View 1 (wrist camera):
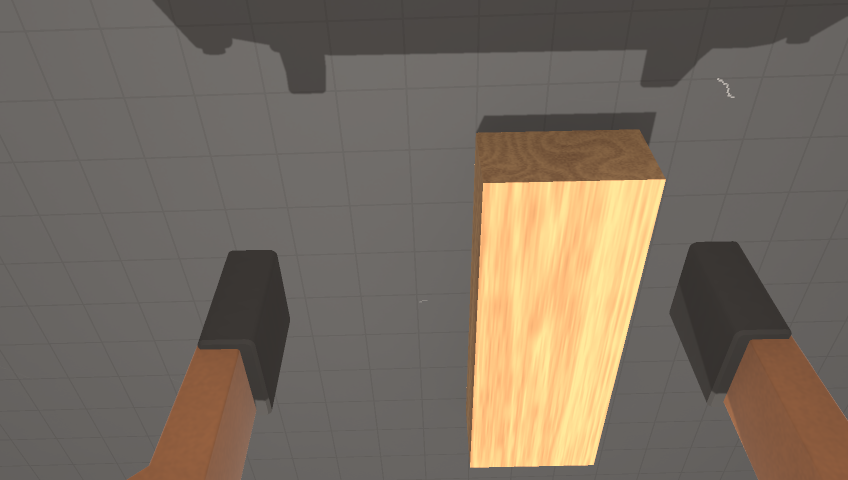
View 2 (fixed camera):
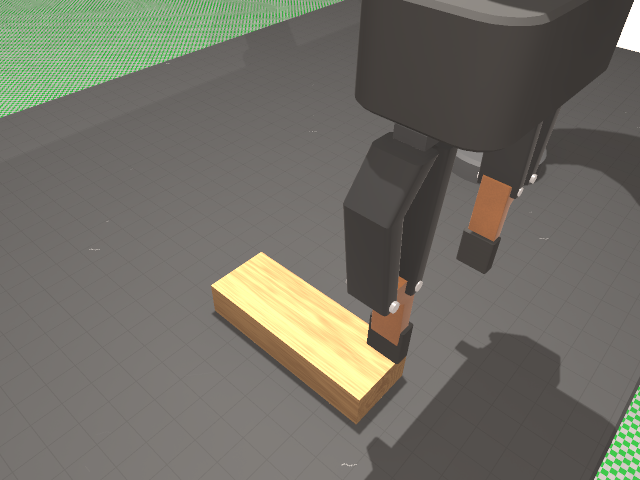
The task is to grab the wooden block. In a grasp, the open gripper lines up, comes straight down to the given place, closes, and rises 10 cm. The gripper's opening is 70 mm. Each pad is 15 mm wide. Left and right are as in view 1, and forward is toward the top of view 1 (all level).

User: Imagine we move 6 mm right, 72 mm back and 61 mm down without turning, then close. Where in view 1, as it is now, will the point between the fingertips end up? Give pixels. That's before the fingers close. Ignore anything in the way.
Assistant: (472, 319)

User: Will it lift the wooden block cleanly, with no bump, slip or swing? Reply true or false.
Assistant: false
